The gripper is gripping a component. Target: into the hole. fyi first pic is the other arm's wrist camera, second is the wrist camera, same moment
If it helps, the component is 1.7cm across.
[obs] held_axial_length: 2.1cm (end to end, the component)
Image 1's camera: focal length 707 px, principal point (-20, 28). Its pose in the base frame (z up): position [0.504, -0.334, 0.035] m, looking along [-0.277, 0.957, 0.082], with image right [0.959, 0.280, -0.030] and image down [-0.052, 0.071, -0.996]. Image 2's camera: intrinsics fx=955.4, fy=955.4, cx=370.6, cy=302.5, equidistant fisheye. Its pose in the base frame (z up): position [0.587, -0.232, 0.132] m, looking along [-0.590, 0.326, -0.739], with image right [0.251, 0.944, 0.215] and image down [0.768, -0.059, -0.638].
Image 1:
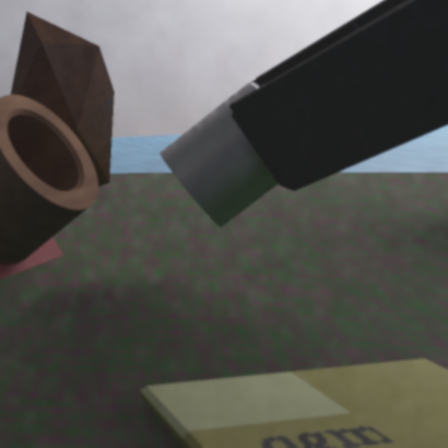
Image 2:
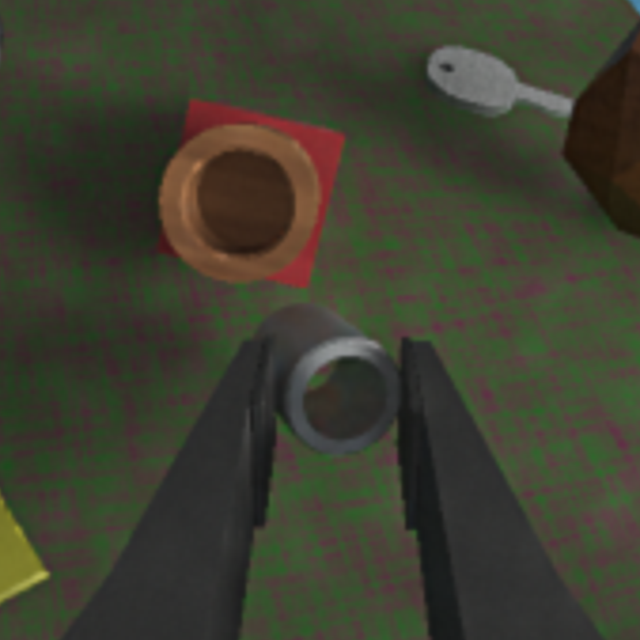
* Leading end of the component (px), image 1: (189, 189)
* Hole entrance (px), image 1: (46, 149)
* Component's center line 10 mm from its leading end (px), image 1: (232, 155)
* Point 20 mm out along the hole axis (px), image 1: (119, 82)
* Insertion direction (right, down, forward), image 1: [-0.60, 0.66, 0.44]
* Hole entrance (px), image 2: (237, 203)
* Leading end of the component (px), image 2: (300, 356)
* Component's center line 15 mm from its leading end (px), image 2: (330, 384)
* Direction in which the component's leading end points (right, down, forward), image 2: [-0.35, -0.22, 0.91]
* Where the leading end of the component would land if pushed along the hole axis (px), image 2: (303, 338)
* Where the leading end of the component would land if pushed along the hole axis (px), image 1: (144, 223)

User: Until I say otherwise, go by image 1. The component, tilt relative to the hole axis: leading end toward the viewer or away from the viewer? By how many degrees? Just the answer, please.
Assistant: 19 deg toward

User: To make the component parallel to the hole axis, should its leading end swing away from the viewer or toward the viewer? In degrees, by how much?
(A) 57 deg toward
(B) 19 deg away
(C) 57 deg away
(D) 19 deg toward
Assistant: B

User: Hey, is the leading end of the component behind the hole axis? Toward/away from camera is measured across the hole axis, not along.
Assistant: Yes

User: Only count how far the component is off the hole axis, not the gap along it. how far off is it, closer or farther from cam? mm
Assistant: farther, 11.3 mm
